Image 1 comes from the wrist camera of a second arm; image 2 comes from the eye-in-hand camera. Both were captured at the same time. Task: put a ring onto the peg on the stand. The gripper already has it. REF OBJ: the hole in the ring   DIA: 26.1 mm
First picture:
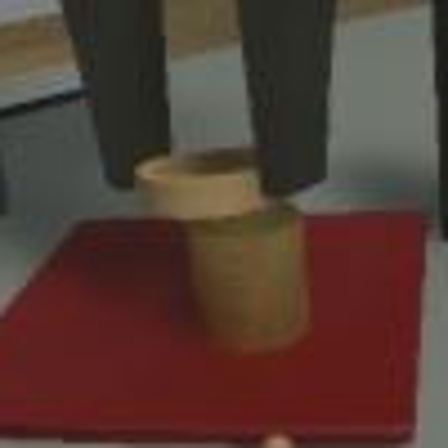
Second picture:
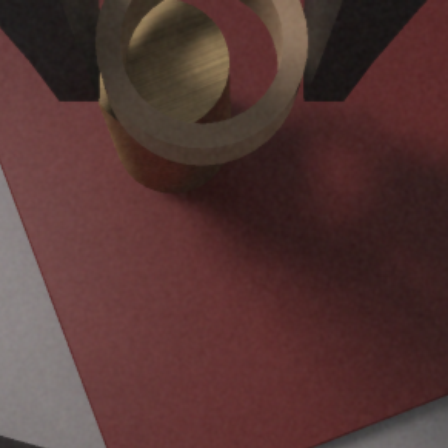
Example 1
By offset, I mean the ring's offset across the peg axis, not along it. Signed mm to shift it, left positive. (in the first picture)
-5.1 mm
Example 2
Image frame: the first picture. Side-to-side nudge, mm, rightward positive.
5.1 mm
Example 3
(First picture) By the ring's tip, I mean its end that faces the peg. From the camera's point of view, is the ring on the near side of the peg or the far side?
The far side.
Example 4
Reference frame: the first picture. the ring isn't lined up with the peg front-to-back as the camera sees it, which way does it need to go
forward, toward the camera
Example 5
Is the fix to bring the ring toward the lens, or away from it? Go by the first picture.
Toward the lens, 6.0 mm.
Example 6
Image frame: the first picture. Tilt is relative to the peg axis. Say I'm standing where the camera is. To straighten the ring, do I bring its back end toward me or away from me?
Toward
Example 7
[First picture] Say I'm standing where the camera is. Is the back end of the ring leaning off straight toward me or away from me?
Away
